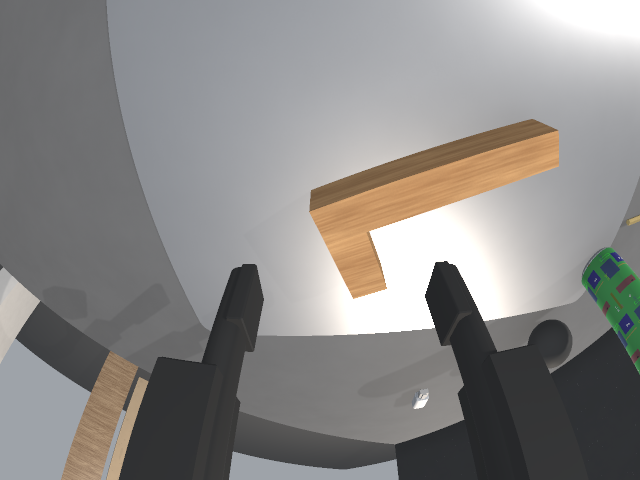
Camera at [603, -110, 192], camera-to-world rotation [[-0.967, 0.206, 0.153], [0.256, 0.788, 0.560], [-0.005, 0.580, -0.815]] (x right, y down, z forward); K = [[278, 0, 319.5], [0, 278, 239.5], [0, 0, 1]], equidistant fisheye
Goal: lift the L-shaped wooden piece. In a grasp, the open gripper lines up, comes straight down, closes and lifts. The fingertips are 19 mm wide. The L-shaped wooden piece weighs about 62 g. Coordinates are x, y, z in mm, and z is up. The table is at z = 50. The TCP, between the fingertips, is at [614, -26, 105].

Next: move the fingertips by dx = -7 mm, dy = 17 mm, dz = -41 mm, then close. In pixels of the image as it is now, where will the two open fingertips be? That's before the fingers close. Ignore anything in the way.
[294, 252] and [421, 250]

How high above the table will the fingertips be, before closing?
15 mm

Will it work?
Yes

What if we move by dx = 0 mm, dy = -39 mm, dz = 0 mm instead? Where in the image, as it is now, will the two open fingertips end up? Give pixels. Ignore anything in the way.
[222, 207] and [427, 205]

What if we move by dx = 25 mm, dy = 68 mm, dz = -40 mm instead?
[274, 315] and [379, 314]

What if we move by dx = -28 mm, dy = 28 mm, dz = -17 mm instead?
[335, 288] and [466, 282]

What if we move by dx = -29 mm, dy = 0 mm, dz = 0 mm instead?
[324, 270] and [485, 265]

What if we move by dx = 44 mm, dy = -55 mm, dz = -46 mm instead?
[169, 163] and [305, 153]

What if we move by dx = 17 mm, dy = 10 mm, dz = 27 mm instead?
[225, 349] and [407, 349]

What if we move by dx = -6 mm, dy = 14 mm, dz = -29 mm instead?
[289, 262] and [423, 260]
